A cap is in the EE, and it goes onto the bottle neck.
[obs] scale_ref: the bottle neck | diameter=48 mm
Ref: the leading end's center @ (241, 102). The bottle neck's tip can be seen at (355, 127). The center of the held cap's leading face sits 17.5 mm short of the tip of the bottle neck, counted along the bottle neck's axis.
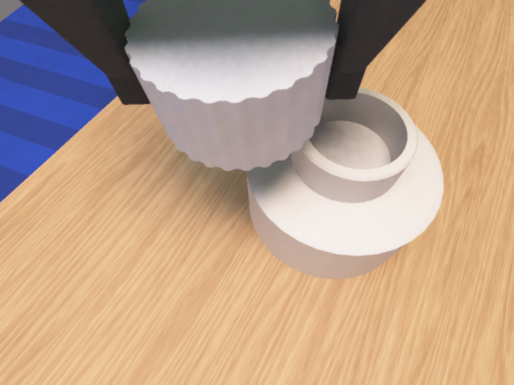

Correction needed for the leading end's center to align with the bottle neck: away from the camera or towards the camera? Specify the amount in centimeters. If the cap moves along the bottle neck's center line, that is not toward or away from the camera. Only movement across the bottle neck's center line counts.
1.22 cm away
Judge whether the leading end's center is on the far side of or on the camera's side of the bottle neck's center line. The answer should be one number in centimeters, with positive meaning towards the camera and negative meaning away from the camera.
1.22
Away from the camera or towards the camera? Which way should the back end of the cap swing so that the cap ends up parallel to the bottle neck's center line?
Away
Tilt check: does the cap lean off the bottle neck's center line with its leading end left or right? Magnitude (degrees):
2° right
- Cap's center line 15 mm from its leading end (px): (236, 66)
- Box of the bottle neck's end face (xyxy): [297, 86, 416, 177]
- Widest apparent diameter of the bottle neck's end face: 121 px
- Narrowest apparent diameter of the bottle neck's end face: 88 px
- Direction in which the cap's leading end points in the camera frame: [0.05, 0.45, 0.89]
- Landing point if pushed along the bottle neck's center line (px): (244, 136)
